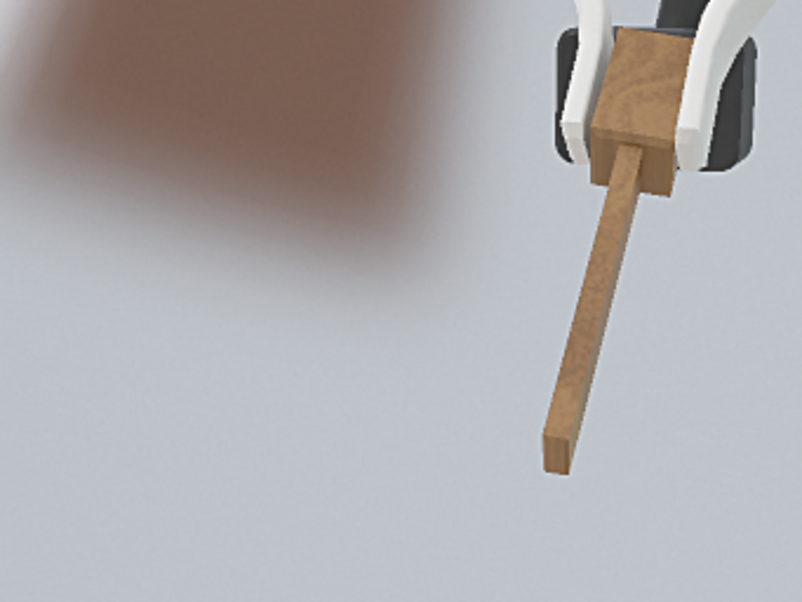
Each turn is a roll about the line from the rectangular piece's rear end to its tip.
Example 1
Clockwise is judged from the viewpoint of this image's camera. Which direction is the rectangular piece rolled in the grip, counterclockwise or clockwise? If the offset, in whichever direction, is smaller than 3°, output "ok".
clockwise

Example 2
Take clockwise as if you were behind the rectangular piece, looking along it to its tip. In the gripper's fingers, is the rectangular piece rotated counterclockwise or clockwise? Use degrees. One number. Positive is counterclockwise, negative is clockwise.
9

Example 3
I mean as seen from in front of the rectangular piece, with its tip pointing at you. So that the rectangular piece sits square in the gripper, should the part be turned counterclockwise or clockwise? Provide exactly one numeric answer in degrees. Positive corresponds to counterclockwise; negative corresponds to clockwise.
9

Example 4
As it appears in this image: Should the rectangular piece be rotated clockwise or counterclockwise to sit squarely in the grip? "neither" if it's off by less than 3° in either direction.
counterclockwise
